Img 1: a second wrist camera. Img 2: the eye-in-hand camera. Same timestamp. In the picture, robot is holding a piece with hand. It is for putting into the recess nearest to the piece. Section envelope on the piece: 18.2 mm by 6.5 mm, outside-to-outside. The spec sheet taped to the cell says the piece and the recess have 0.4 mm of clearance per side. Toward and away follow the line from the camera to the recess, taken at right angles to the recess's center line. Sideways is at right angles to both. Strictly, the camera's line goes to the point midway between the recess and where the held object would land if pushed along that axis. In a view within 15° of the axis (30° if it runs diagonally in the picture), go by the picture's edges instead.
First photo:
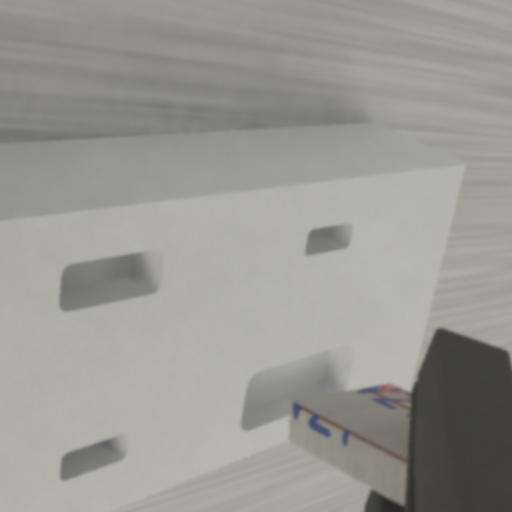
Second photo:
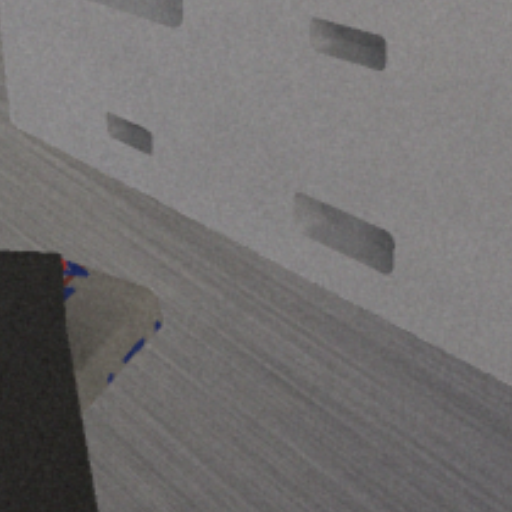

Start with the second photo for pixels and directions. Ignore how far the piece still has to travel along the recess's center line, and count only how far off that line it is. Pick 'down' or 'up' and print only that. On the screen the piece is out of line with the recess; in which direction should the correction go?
down
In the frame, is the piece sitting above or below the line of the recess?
Above
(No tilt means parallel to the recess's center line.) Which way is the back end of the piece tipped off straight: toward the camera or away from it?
The back end is tipped toward the camera.
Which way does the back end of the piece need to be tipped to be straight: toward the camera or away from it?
The back end needs to be tipped away from the camera.
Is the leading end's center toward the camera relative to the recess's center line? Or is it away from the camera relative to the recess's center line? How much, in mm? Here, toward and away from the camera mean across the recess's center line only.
Away, 1.3 mm
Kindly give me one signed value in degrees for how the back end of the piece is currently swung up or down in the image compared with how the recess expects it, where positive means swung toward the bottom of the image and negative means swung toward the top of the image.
+17.6°
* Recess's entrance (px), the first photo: (113, 279)
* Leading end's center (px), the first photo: (343, 413)
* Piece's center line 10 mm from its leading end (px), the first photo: (389, 435)
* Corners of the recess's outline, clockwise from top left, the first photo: (62, 265), (165, 247), (160, 292), (58, 314)
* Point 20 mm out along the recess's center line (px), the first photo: (214, 334)
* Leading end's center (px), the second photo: (106, 289)
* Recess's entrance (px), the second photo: (341, 232)
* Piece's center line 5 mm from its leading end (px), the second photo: (84, 311)
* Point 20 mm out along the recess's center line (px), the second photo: (243, 280)
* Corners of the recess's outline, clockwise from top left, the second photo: (293, 189), (395, 234), (392, 278), (293, 230)
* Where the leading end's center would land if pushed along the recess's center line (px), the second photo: (313, 193)
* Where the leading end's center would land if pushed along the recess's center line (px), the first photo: (139, 301)
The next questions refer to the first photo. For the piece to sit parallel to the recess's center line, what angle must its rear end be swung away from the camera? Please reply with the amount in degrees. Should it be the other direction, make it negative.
18.1
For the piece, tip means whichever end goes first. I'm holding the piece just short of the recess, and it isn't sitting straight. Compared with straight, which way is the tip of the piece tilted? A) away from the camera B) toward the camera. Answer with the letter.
A
